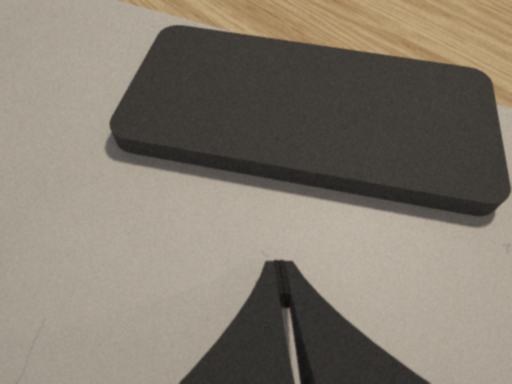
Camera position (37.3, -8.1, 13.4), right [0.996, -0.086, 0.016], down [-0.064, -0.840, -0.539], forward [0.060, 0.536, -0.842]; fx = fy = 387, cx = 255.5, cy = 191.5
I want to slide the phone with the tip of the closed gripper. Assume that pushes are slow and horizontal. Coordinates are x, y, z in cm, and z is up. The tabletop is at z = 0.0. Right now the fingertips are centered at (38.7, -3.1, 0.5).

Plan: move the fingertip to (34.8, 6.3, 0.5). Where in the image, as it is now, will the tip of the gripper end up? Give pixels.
(174, 87)

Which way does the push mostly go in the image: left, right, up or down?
up

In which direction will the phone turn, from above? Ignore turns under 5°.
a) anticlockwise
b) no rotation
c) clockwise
c

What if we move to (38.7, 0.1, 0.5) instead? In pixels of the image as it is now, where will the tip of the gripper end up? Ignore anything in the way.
(269, 189)

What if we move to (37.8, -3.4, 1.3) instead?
(255, 266)

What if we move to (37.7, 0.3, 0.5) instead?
(243, 187)

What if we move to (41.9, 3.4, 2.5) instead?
(342, 90)

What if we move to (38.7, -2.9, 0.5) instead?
(277, 260)
